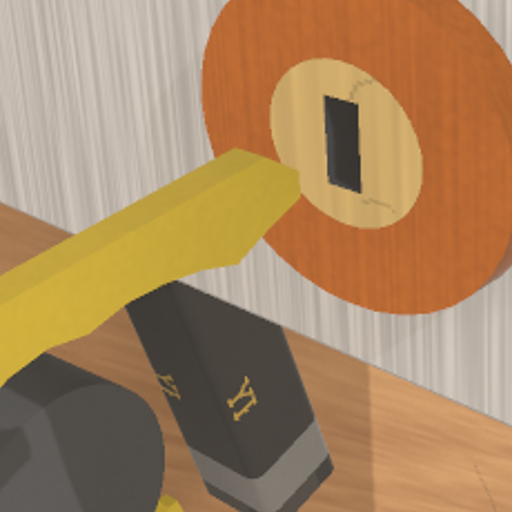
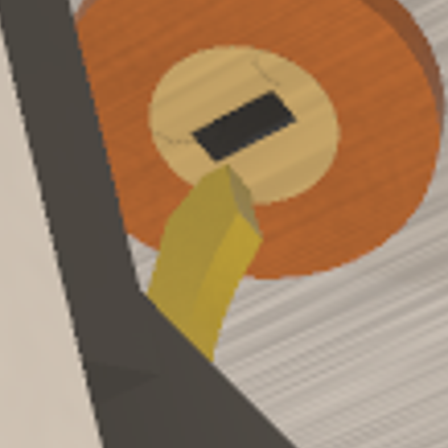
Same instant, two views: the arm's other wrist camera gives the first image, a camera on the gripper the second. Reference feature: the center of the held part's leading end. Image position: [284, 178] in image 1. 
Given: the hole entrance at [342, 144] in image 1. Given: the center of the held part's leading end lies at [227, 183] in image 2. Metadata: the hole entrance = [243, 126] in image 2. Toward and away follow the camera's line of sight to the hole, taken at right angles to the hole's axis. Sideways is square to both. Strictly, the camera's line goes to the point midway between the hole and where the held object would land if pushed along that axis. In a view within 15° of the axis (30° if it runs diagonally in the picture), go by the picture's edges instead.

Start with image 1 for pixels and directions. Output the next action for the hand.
It's lined up and straight, so guide it straight in.
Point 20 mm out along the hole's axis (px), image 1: [131, 264]
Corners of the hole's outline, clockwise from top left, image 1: [323, 94], [358, 103], [362, 194], [328, 182]
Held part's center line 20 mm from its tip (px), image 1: [60, 306]
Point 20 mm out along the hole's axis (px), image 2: [190, 329]
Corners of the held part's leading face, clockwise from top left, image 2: [203, 175], [227, 163], [250, 190], [226, 203]
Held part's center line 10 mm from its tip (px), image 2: [200, 285]
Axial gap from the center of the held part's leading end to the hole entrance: 6.0 mm
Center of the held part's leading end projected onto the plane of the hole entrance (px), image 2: [242, 125]
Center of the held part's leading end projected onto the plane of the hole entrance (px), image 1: [344, 144]
